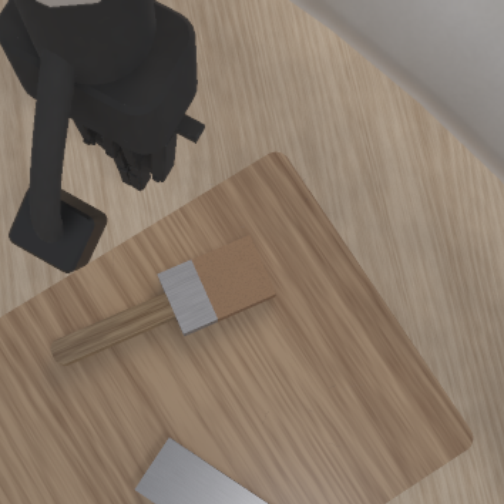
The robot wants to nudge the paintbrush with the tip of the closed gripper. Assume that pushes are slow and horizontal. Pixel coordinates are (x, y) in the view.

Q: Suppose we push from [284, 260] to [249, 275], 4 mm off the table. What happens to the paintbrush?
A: It slides along with almost no turn.
